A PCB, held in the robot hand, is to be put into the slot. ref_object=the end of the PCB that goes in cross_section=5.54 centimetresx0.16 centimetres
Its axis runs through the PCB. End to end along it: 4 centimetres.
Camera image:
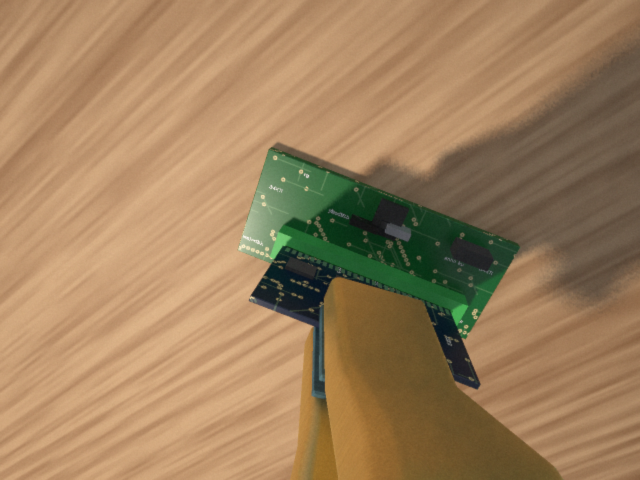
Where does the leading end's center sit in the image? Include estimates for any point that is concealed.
[365, 280]
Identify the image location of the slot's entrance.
[367, 281]
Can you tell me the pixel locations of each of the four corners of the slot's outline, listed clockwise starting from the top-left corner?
[285, 245], [453, 310], [449, 317], [282, 252]
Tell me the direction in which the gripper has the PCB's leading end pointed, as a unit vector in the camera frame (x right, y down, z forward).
[0.10, -0.27, 0.96]
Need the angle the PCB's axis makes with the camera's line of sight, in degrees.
21
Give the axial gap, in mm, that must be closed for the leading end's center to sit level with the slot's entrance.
1 mm
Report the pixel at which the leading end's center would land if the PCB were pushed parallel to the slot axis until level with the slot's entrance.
[365, 277]
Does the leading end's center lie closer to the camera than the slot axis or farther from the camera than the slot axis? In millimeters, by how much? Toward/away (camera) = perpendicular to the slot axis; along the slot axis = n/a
1 mm closer
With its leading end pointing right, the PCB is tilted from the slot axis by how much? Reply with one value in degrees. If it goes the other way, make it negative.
-2
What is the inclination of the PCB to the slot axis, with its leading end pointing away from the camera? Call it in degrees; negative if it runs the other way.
6
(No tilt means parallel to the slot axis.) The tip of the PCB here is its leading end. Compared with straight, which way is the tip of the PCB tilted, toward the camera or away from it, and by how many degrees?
Away from the camera, 6°
